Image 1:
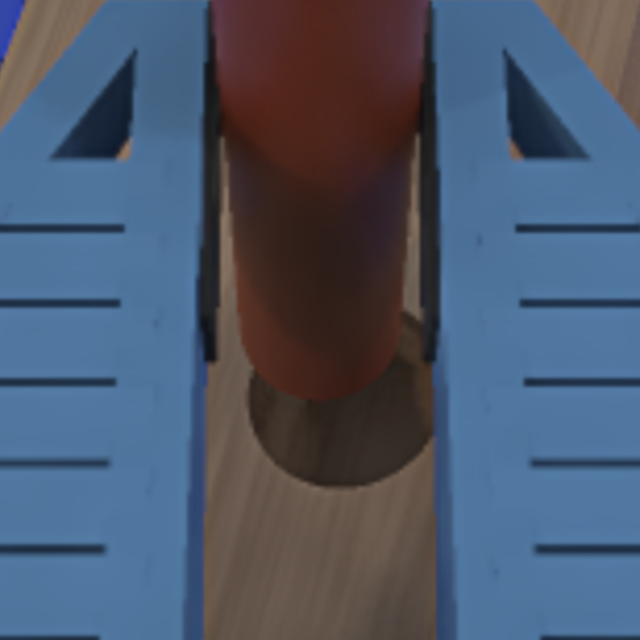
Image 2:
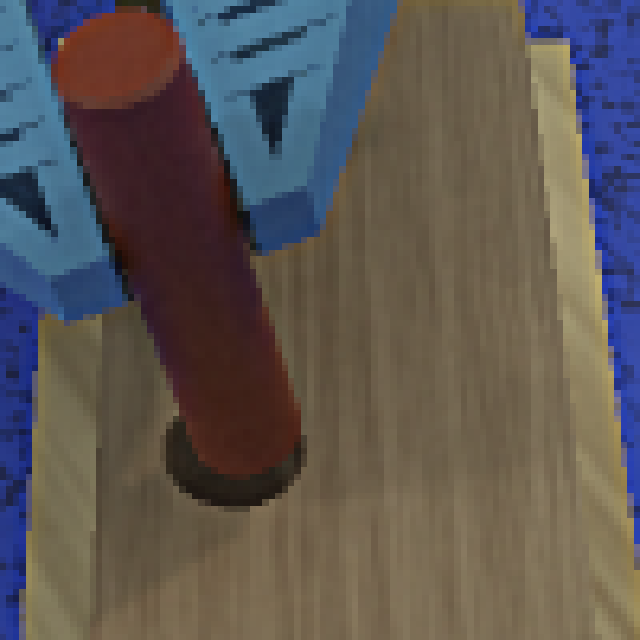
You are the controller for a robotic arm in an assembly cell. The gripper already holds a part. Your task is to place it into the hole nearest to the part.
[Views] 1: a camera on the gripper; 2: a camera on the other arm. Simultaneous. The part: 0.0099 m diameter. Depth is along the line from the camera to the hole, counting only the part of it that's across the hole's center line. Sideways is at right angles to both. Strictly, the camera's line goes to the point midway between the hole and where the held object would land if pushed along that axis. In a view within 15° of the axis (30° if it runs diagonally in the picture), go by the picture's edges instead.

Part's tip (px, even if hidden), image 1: [319, 327]
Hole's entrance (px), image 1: [346, 390]
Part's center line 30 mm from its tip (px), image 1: [319, 98]
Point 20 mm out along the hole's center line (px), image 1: [272, 260]
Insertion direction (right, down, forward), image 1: [0.22, 0.47, 0.86]
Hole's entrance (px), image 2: [234, 450]
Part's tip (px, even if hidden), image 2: [248, 432]
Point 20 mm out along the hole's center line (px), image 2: [236, 306]
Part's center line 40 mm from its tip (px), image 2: [144, 136]
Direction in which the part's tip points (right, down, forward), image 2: [0.19, 0.65, 0.73]
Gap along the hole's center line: 5.1 mm
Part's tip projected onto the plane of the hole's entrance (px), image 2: [247, 467]
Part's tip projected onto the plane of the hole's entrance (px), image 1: [337, 359]

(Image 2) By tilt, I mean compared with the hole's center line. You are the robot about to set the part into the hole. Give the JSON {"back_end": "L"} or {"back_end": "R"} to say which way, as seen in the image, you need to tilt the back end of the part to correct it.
{"back_end": "R"}

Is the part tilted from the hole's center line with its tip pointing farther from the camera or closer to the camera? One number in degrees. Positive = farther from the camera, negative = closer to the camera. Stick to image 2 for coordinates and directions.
3

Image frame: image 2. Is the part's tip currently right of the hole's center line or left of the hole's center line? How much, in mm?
Right, 1.2 mm

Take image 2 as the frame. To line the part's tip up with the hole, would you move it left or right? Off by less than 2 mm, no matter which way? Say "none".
none

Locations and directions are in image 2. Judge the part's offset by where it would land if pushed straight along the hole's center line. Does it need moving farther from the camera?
Yes.
